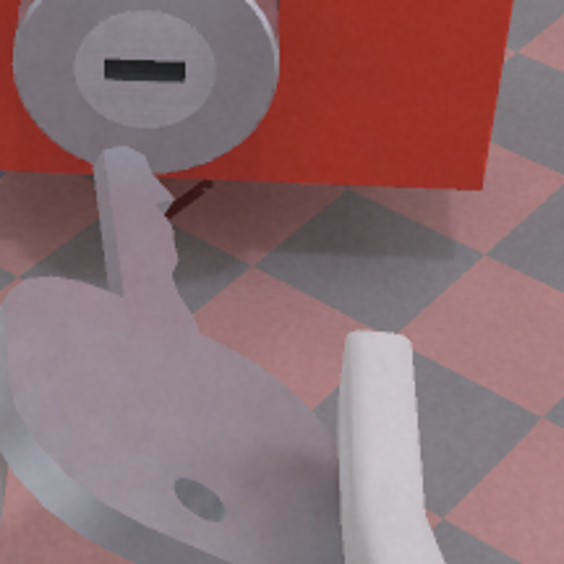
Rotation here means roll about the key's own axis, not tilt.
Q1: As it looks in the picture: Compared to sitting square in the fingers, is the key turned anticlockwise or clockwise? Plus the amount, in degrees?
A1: 29 deg clockwise
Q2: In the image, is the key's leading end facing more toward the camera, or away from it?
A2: away
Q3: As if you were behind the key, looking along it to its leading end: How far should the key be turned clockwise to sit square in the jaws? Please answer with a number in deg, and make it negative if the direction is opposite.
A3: -29
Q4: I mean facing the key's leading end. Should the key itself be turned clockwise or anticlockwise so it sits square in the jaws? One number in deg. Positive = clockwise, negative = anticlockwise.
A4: 29
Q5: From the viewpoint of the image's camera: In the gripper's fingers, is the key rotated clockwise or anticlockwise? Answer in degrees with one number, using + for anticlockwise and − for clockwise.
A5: -29
